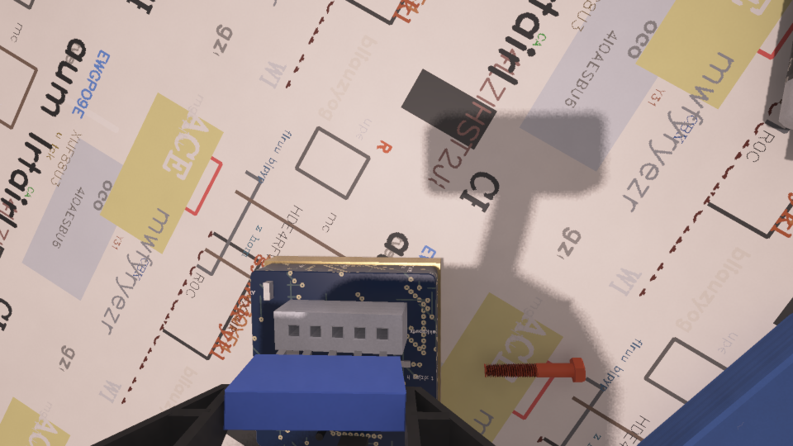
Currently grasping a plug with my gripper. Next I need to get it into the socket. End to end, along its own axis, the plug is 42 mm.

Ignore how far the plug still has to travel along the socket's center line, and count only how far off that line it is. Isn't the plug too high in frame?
No
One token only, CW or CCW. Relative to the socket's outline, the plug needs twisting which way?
CCW
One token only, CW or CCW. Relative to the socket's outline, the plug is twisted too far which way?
CW
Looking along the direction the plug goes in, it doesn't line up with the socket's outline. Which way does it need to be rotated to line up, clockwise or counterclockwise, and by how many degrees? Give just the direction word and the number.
counterclockwise 2
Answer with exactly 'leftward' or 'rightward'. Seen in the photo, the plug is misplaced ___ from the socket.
rightward
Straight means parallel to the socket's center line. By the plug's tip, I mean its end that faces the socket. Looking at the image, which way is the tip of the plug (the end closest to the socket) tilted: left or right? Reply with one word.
left
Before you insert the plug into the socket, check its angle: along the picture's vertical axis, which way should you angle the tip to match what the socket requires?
Up
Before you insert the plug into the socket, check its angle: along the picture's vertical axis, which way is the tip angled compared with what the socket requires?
Down
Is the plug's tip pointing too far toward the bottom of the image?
Yes
